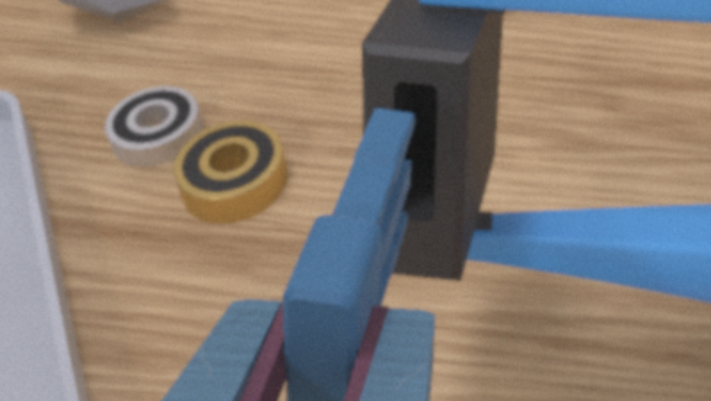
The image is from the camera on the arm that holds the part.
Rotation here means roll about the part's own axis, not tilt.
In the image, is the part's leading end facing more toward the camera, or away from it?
Away
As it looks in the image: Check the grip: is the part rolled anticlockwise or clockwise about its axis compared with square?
Clockwise
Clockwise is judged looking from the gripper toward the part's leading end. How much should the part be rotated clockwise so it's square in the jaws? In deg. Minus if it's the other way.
-4
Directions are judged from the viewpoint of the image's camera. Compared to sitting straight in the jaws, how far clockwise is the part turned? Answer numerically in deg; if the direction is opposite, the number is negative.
+4
